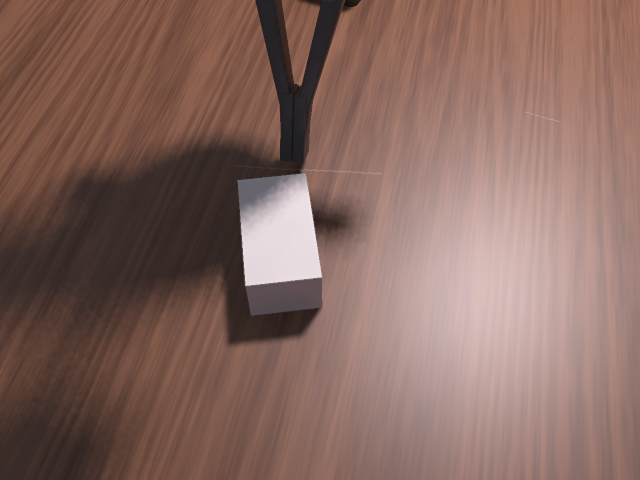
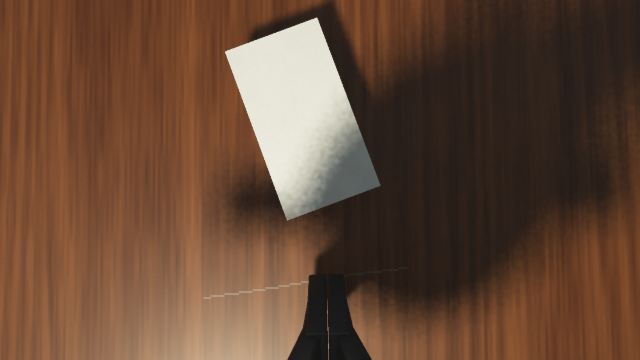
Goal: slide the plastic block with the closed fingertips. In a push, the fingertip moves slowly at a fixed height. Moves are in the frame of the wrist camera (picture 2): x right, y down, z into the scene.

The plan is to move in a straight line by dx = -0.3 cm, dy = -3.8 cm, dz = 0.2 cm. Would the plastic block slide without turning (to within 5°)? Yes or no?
Yes

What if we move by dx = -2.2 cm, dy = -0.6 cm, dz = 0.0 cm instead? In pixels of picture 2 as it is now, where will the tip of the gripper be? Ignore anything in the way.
(263, 274)
